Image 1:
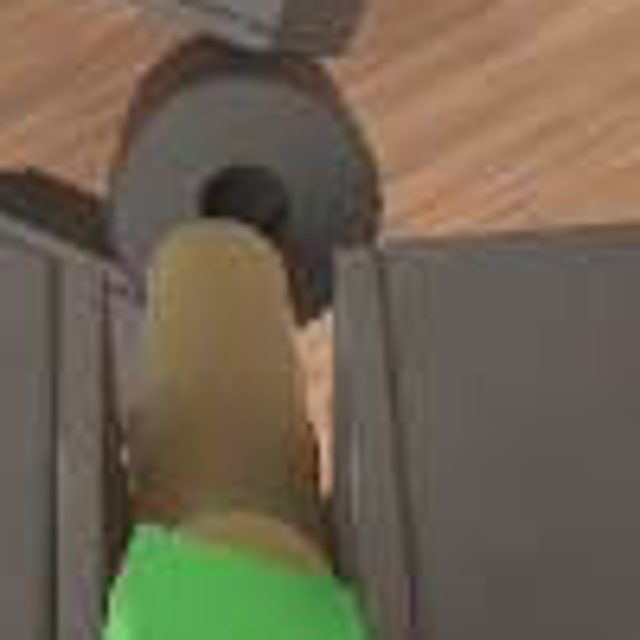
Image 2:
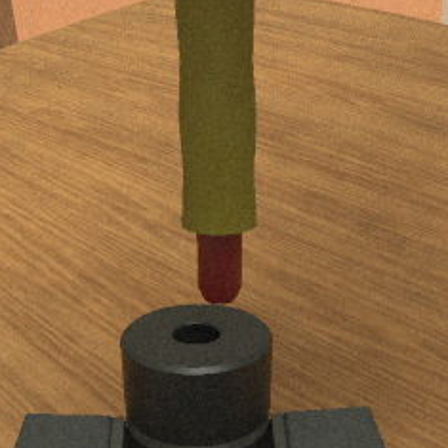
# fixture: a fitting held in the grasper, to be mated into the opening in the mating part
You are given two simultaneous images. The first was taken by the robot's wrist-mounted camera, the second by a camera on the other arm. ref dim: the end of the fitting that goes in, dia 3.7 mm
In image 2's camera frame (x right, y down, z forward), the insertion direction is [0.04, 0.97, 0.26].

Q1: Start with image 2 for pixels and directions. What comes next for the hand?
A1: Move the fitting 2.1 mm left and 0.8 mm away from the camera. Then guide it straight in.
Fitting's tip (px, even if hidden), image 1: [214, 256]
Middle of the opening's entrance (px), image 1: [244, 209]
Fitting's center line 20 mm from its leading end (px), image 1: [219, 363]
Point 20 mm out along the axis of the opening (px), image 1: [255, 298]
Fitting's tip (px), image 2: [219, 298]
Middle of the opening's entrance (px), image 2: [196, 332]
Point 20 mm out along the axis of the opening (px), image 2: [190, 104]
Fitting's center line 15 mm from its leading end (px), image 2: [217, 122]
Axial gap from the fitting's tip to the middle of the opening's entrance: 3.6 mm
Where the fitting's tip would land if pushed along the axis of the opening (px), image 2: [219, 336]
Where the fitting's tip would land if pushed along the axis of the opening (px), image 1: [214, 241]

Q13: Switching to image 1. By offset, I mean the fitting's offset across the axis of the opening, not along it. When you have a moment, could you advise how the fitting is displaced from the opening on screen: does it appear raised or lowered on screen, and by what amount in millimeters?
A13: Lowered, 1.6 mm

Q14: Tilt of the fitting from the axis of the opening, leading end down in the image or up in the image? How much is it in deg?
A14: 0°
